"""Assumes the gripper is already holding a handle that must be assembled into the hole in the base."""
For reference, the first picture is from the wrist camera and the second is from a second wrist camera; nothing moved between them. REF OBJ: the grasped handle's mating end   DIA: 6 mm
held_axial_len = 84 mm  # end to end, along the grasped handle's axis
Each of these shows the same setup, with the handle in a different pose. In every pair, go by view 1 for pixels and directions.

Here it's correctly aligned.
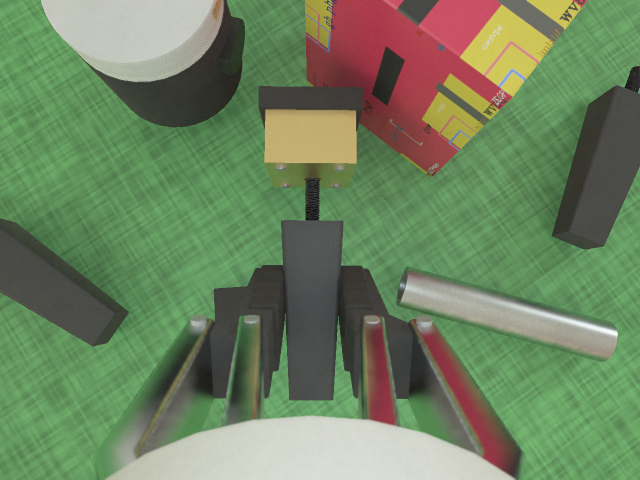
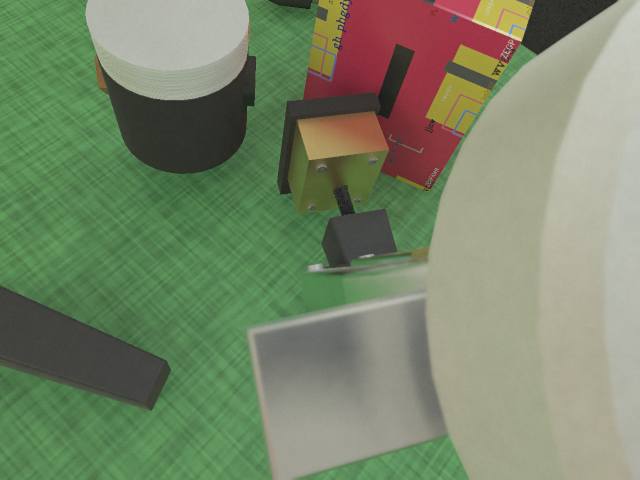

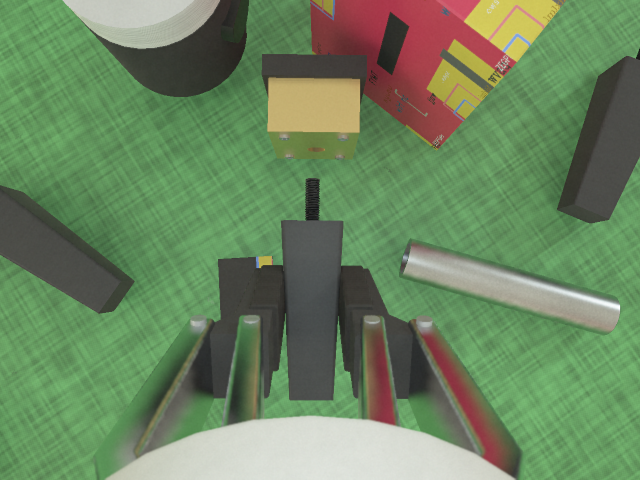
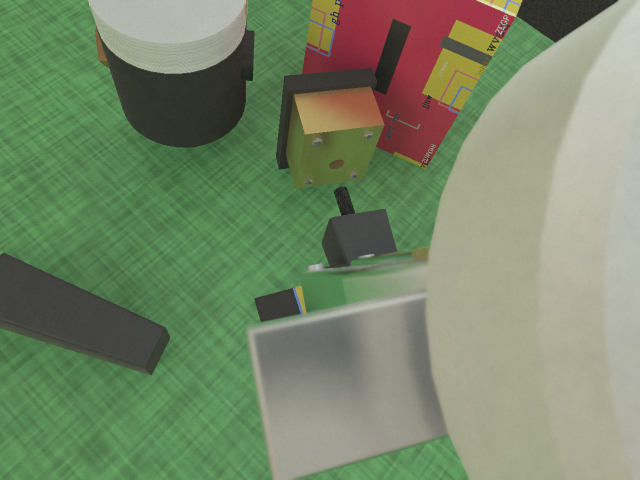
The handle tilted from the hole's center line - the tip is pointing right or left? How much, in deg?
left, 1 deg

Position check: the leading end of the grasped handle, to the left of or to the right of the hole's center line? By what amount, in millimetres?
left, 1.3 mm

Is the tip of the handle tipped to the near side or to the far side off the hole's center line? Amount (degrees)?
far side, 2 deg

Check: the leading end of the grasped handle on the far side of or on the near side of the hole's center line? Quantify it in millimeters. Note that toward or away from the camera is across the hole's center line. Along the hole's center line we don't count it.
far side, 1.2 mm
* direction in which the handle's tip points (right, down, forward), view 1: [0.00, -0.99, 0.11]

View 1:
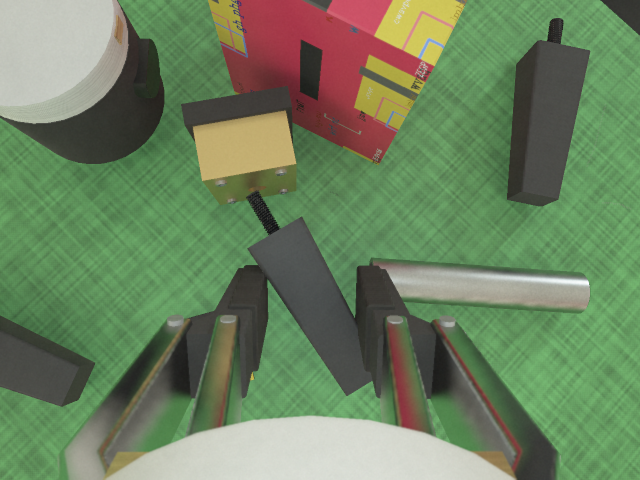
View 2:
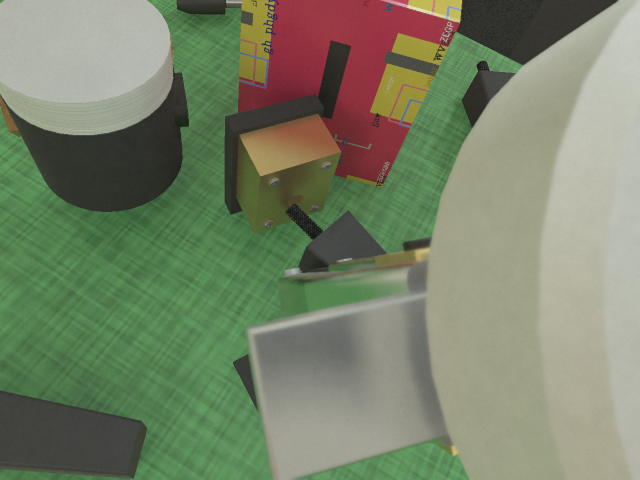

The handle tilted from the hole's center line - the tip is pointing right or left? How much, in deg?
left, 20 deg

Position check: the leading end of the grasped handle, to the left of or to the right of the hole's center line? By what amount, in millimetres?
left, 2.4 mm

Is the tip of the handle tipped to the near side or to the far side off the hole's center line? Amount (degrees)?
near side, 4 deg

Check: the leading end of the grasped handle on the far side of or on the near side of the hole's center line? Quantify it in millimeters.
far side, 2.5 mm
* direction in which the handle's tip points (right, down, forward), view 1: [-0.51, -0.86, 0.02]

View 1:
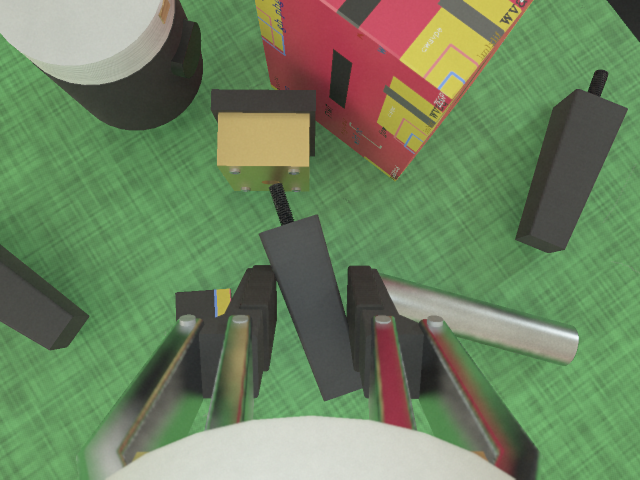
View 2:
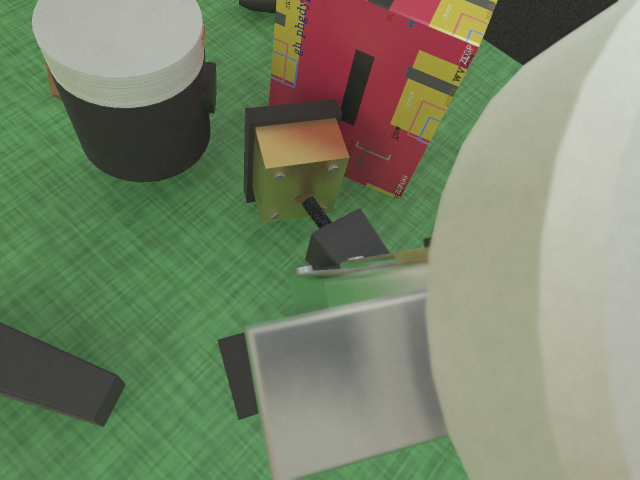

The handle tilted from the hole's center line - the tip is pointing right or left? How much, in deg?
left, 19 deg

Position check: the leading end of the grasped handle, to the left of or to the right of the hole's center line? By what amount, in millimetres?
right, 1.9 mm

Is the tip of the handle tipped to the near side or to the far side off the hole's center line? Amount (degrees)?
far side, 2 deg

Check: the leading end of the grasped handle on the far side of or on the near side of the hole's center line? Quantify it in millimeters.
far side, 0.9 mm
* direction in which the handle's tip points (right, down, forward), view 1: [-0.32, -0.94, 0.12]
